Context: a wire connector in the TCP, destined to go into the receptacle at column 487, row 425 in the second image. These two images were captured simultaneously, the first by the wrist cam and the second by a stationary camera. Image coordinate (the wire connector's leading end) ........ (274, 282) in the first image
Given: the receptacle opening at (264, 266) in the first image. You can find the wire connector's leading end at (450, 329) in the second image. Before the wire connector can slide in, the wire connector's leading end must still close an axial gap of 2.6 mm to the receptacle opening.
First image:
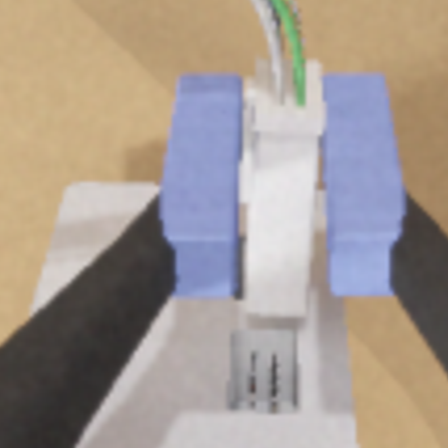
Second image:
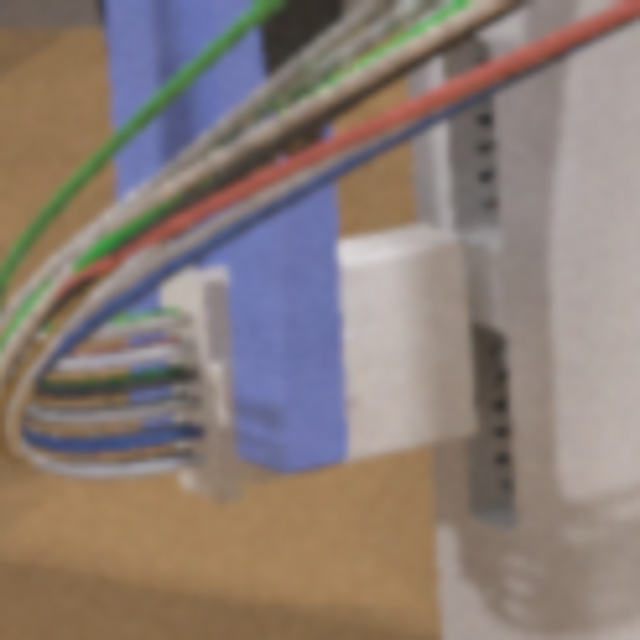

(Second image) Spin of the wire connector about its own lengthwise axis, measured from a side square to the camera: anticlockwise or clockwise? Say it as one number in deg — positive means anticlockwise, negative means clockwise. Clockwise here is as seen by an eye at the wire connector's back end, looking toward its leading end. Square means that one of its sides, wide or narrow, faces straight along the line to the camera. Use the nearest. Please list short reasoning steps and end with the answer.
Across its leading end, its midline runs from (442, 229) to (458, 427)
Square to the camera, that would run from (428, 228) to (472, 428)
So it's rolled about 16° clockwise
Final answer: -16
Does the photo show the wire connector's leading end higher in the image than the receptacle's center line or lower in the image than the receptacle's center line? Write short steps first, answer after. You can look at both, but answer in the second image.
Leading end at (450, 329), receptacle at (487, 425)
Gap along the axis ≈ 2.6 mm
Pushed straight in, it lands at (474, 324)
Its miss has a component of 102.0 px toward the top of the picture
Scale that way ≈ 11.3 px/mm
Offset = 102.0 / 11.3 = 9.0 mm
Final answer: higher
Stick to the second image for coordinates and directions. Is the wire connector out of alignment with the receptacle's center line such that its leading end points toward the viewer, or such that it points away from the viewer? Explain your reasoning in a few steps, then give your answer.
If it were straight, the wire connector would be seen about 59° from end-on
It's seen about 61° from end-on
Its back end leans 61 - 59 = 2° away from the viewer, so its leading end points toward the viewer
Final answer: toward
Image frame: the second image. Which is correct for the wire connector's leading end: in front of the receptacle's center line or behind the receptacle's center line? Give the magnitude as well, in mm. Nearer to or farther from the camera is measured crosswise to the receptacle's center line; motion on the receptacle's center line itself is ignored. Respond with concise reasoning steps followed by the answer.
The second image: leading end at (450, 329), receptacle at (487, 425)
The first image: leading end at (274, 282), receptacle at (264, 266)
Let g be the gap along the axis, d the offset away from the second image's camera, and s the offset downward in the second image
s ≈ -9.0 mm
In the second image it looks 1.4 mm out along the axis: 0.86 g + 0.52 d + 0.01 s = 1.4
In the first image it looks 1.3 mm across the axis (right is positive): 0.96 d - 0.3 s = 1.3
Solving: g = 2.6 mm, d = -1.5 mm
Final answer: 1.5 mm in front
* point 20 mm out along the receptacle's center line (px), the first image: (268, 126)
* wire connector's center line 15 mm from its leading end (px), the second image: (303, 361)
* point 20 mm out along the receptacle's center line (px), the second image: (297, 467)
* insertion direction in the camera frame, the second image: [0.83, -0.26, 0.50]
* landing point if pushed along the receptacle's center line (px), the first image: (274, 300)
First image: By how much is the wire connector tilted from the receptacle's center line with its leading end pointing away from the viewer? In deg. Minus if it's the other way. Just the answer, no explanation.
-1
